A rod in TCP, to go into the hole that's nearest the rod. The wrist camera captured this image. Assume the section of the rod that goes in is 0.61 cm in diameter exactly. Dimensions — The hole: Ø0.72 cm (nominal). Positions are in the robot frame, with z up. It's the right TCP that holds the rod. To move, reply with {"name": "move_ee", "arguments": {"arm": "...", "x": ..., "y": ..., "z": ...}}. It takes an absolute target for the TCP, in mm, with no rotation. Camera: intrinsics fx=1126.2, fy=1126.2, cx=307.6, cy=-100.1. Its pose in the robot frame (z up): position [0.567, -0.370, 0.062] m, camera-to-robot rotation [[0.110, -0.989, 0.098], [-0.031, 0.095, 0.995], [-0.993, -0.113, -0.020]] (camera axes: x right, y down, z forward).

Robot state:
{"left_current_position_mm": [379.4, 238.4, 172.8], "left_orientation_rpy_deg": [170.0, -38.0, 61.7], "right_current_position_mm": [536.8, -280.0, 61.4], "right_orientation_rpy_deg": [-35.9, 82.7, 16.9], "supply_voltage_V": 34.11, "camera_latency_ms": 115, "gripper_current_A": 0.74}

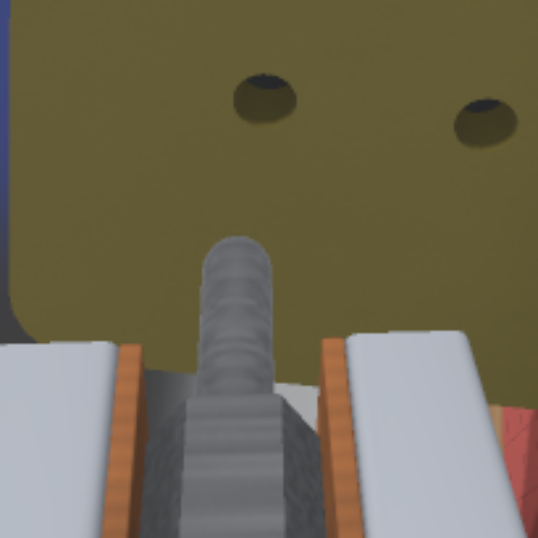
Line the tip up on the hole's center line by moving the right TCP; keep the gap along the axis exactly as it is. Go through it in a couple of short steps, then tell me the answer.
Now at [536.8, -280.0, 61.4]
Move by [-1.9, 1.1, -1.0]
x: 536.8 - 1.9 = 534.9
y: -280.0 + 1.1 = -278.9
z: 61.4 - 1.0 = 60.4
Answer: {"name": "move_ee", "arguments": {"arm": "right", "x": 534.9, "y": -278.9, "z": 60.4}}
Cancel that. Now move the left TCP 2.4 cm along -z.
{"name": "move_ee", "arguments": {"arm": "left", "x": 379.4, "y": 238.4, "z": 148.8}}
